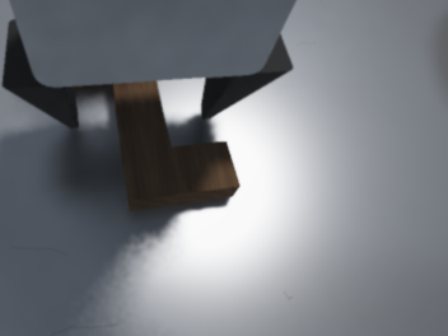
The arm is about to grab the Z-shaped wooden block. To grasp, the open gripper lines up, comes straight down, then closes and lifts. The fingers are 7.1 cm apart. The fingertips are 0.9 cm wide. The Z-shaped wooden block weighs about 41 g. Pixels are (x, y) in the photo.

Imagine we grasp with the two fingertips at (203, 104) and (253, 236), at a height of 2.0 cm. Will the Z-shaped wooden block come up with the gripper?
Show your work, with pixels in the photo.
Way in: clear.
Between the pads: nothing. They close 0.3 cm short of it.
Answer: No
